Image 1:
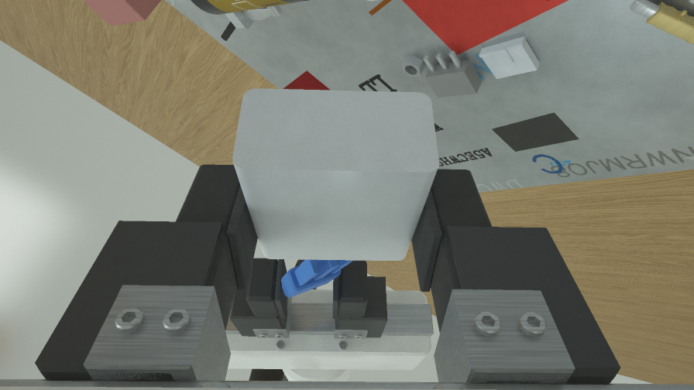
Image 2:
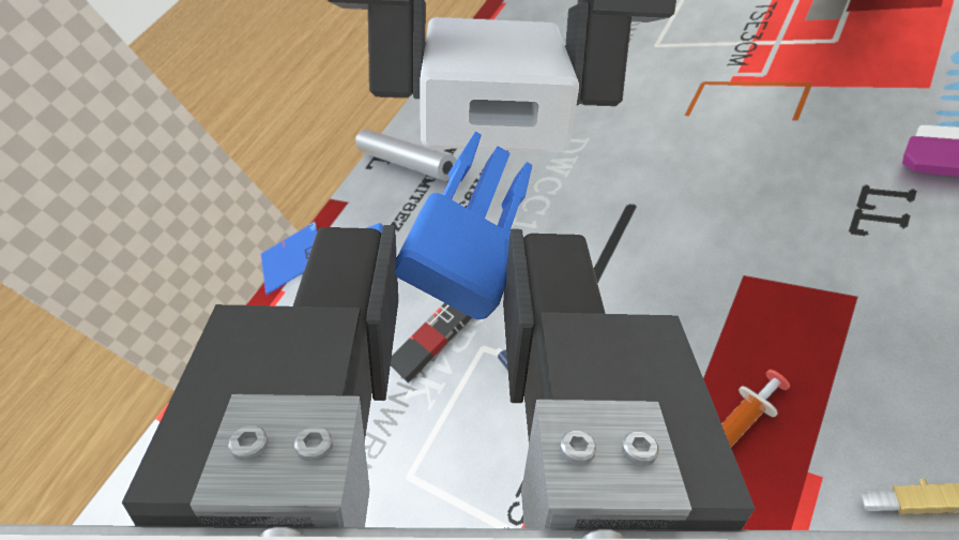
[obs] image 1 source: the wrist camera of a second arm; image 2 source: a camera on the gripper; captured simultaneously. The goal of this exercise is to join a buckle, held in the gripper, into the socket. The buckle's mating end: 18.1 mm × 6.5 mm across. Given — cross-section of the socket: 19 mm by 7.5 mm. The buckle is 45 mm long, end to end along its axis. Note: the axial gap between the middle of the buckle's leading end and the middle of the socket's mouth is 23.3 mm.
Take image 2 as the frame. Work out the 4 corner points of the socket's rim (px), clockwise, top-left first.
(469, 99), (539, 101), (536, 127), (468, 124)

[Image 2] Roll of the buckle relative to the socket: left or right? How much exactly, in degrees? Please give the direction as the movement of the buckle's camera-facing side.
right, 25 deg

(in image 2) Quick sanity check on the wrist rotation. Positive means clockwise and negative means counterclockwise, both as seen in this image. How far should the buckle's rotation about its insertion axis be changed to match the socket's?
-25°

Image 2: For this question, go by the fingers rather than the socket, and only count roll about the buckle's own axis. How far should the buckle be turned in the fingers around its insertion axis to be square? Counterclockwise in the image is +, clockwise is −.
23°

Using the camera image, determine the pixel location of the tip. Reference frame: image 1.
(332, 257)

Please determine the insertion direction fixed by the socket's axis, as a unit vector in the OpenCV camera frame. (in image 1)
[0.03, -0.52, -0.85]

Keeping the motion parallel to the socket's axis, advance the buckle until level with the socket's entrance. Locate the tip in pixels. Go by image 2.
(494, 116)

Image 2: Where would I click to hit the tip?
(498, 157)

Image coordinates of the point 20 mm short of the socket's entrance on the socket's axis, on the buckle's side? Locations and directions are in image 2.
(507, 147)

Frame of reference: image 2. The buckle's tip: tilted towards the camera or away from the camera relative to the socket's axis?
towards

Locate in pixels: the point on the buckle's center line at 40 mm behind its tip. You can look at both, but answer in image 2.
(450, 272)

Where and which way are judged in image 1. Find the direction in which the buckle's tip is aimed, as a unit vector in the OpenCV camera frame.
[0.30, -0.35, -0.89]

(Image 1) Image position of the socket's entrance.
(339, 231)

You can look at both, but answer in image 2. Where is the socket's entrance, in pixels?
(503, 113)

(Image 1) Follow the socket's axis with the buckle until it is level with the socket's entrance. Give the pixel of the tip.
(332, 228)

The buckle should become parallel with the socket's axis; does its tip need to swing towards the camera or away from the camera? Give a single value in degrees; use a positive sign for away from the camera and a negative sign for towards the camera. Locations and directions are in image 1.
9
